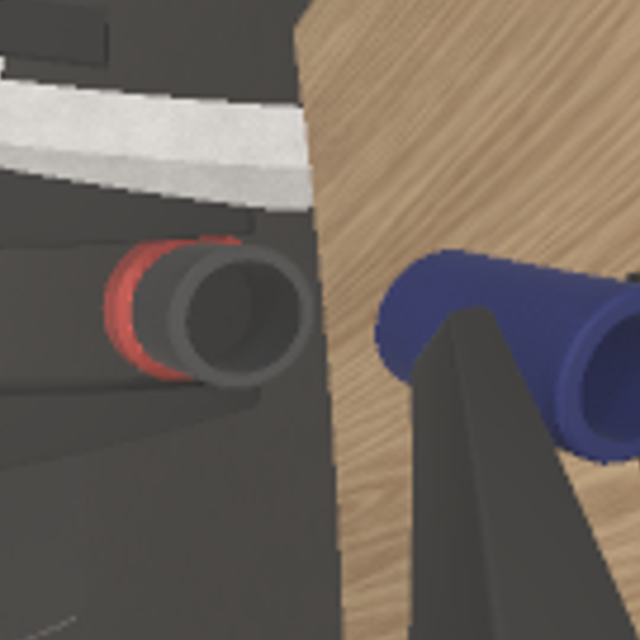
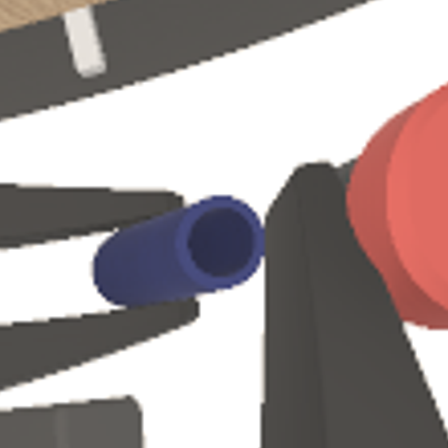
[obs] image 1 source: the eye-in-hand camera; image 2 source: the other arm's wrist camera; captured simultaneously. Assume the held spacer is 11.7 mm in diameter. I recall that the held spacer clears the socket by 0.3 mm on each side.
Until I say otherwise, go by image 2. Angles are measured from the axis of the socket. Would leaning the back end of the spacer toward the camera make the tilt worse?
Yes

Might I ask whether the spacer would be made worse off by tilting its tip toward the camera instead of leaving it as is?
No

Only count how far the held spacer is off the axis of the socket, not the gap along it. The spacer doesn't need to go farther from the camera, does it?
No, it doesn't.

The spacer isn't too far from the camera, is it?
Yes, it is.
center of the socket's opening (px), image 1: x=244, y=317
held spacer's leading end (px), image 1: x=441, y=319
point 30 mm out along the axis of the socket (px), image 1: x=367, y=338
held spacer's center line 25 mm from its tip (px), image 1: x=629, y=374
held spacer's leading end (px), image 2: x=221, y=242
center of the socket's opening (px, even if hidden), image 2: x=349, y=250
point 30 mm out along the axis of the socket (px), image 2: x=226, y=289
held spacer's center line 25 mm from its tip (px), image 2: x=133, y=268
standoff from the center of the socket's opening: 3.14 cm
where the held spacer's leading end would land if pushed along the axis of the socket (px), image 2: x=345, y=188
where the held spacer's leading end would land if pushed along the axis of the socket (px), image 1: x=299, y=304
